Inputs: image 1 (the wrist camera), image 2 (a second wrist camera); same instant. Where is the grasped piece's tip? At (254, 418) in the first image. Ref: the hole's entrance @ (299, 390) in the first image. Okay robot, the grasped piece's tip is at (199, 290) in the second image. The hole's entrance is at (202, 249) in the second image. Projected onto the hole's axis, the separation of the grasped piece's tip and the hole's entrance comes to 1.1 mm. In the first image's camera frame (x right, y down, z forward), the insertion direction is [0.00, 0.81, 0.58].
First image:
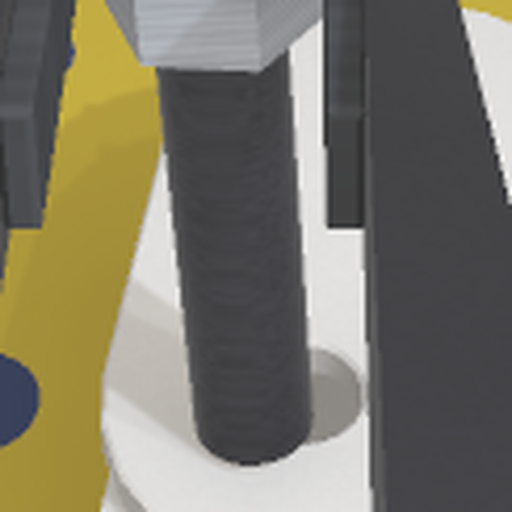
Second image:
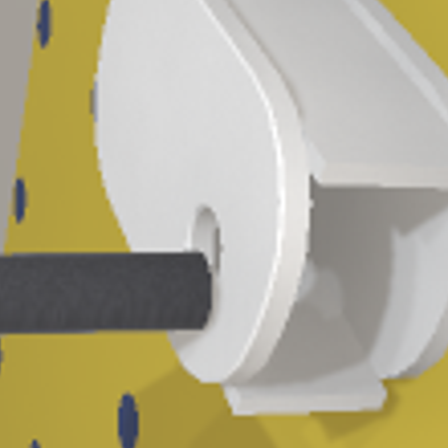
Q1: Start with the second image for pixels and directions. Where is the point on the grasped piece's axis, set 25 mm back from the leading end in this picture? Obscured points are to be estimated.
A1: (11, 294)
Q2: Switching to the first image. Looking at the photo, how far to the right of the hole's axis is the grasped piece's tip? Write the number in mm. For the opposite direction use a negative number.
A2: -3.9
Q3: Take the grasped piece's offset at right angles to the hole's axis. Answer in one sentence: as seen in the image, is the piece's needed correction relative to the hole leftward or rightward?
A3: Its needed correction is rightward.
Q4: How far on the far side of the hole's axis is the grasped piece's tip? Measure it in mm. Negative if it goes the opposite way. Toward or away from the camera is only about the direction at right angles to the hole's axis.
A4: -3.9
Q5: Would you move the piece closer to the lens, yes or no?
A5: No
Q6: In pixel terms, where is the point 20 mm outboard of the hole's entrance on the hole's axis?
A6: (299, 229)
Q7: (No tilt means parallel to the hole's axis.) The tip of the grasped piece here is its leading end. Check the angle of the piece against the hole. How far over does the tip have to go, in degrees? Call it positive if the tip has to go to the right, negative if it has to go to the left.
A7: -3°
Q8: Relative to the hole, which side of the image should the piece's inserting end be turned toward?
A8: Left
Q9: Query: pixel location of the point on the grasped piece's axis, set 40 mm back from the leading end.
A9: (222, 57)
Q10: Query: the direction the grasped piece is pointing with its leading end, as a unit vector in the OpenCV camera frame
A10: [0.05, 0.83, 0.55]
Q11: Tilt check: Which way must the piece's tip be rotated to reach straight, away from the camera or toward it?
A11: The tip must be rotated 2° away from the camera.
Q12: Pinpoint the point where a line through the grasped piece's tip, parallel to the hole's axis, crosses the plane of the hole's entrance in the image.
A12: (254, 427)
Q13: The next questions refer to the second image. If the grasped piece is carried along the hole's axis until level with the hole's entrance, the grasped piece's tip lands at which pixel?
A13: (207, 290)
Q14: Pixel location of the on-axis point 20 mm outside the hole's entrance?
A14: (57, 247)
